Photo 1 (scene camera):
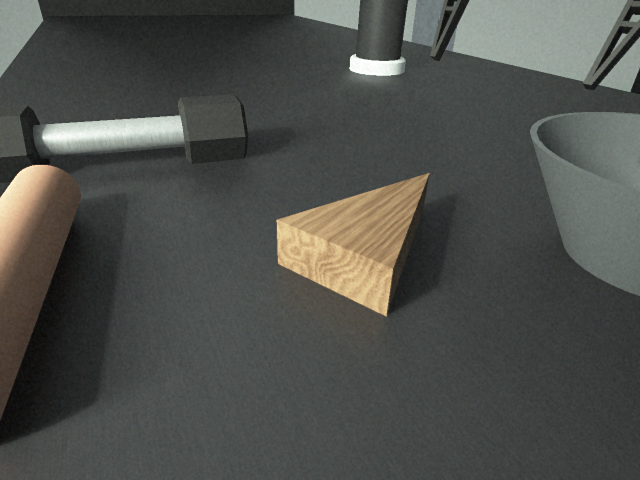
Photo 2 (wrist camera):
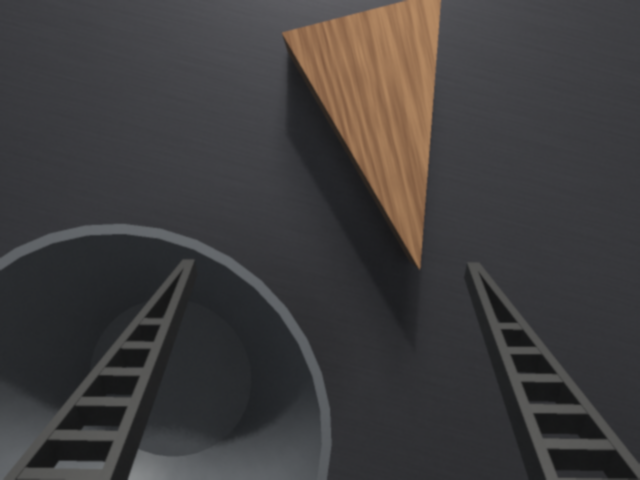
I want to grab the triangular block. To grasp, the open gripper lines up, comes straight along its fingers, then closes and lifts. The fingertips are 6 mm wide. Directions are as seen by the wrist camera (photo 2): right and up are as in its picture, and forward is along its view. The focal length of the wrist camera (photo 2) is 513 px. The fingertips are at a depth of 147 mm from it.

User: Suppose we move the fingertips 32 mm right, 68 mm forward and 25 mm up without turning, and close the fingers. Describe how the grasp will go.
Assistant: It's held firmly, and lifts cleanly.

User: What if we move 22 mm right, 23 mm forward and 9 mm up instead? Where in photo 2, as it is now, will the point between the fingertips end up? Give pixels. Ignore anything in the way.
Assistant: (395, 237)

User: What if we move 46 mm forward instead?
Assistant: (327, 261)

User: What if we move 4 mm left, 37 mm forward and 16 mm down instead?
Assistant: (316, 307)

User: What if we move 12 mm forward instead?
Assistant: (329, 266)

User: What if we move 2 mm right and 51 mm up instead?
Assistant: (335, 91)

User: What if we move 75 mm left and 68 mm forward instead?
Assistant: (147, 259)

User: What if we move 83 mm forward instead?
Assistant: (326, 258)
